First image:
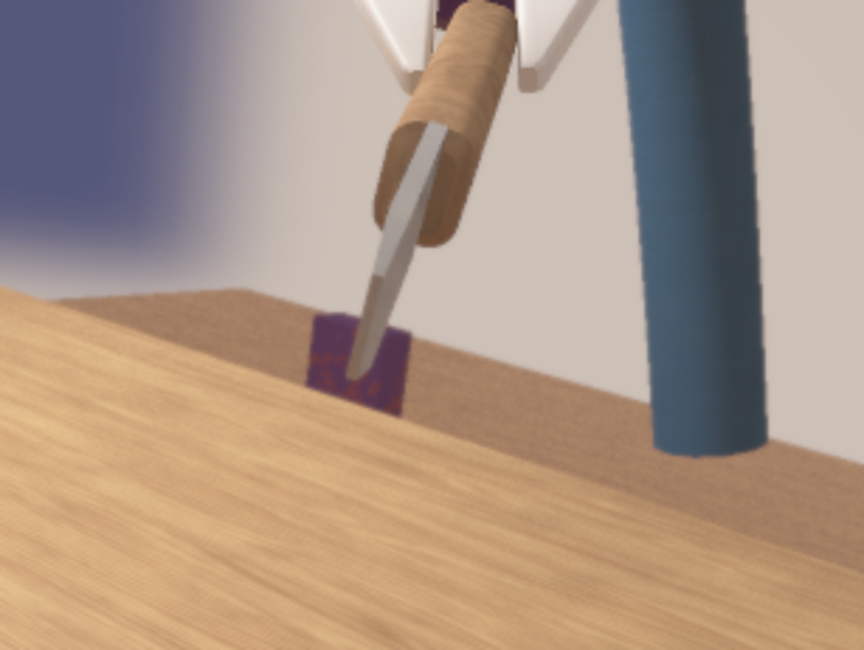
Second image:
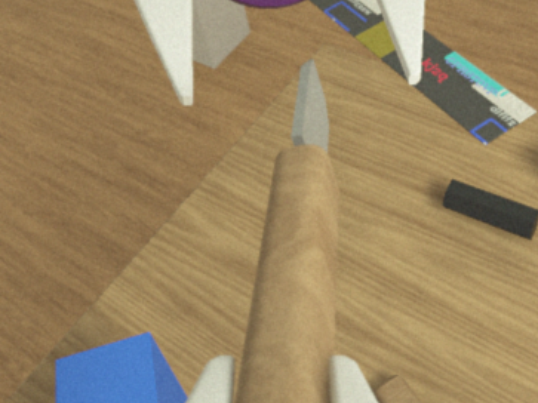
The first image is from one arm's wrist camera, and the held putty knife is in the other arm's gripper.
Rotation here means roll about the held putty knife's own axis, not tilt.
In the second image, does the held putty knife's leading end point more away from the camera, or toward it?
Away

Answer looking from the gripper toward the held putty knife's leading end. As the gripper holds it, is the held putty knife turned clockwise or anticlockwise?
Anticlockwise

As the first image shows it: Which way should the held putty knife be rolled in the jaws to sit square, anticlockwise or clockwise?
Anticlockwise
